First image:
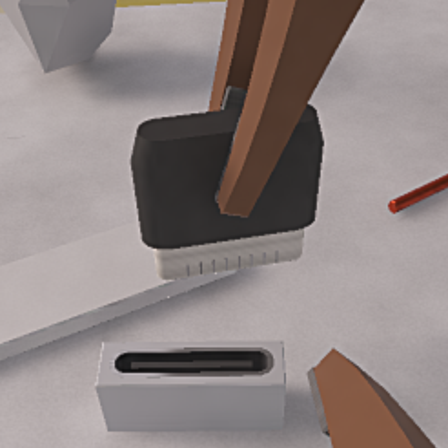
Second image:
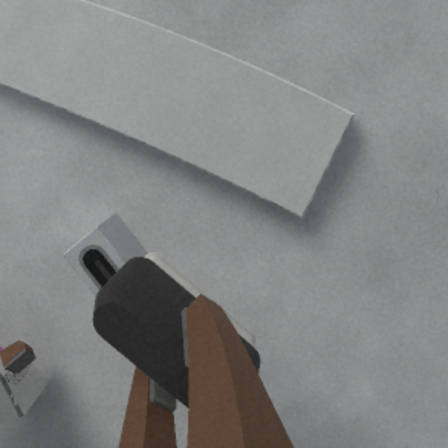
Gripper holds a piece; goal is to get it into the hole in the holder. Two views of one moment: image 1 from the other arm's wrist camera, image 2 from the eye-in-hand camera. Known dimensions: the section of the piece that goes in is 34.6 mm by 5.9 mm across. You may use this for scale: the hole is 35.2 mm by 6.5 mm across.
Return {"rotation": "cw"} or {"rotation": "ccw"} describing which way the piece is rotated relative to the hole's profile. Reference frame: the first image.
{"rotation": "ccw"}
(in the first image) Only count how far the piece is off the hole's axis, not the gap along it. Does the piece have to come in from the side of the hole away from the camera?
Yes
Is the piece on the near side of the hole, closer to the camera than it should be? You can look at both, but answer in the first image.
No
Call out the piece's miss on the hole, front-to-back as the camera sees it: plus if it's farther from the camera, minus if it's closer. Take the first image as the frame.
+21 mm
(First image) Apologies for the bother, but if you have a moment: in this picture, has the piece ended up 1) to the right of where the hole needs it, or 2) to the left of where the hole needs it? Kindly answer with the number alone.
1
